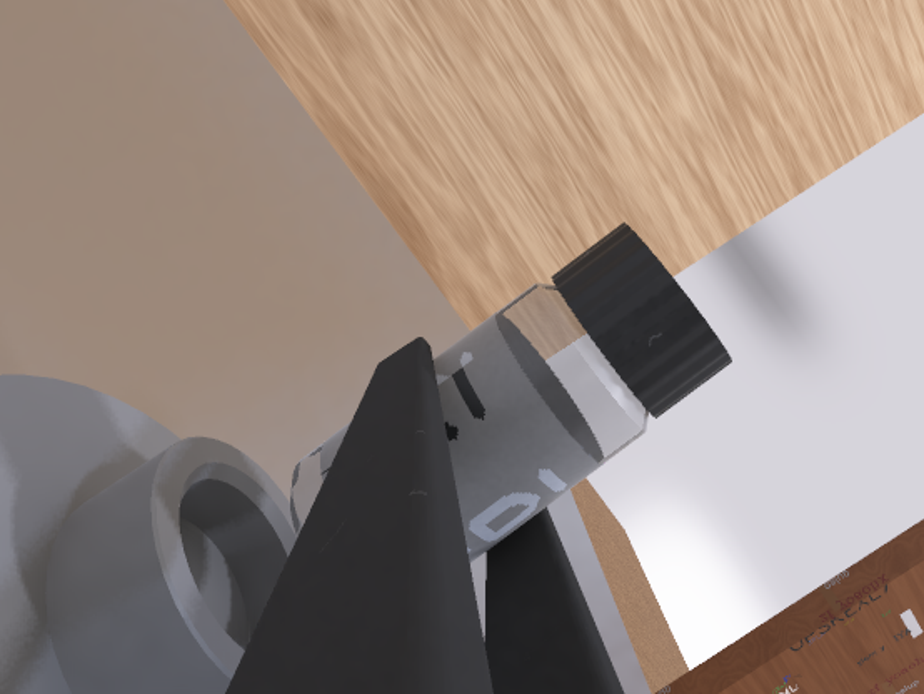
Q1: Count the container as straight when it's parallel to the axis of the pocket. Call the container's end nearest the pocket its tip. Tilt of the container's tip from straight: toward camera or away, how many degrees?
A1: Away, 2°
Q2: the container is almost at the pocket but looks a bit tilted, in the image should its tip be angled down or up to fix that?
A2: its tip should be angled up.
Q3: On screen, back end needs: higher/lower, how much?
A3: Lower, 4°
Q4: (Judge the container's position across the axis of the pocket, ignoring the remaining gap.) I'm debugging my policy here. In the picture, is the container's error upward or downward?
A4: Downward
